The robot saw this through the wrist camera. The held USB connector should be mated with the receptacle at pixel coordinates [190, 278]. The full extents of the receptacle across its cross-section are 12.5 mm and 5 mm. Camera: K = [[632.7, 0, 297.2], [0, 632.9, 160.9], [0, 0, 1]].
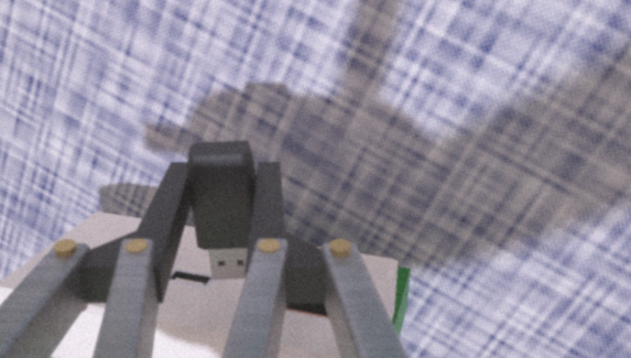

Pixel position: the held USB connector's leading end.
(233, 275)
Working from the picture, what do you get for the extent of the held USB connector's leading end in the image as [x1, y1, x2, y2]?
[212, 269, 254, 280]
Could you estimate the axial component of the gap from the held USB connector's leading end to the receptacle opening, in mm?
10 mm
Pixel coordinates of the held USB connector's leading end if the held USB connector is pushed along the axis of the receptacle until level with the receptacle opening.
(234, 303)
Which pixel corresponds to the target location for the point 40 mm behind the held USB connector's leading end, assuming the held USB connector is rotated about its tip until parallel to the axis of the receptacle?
(228, 145)
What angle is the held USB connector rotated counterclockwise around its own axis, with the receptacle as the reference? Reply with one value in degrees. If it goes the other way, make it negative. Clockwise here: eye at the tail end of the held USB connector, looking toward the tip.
17.3
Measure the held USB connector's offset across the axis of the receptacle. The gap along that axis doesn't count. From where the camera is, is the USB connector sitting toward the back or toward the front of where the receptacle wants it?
front
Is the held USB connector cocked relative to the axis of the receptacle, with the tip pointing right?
Yes
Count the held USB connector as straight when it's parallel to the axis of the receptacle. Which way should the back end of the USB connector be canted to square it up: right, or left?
It should be canted right.
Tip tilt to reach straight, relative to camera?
3.1° toward the camera.
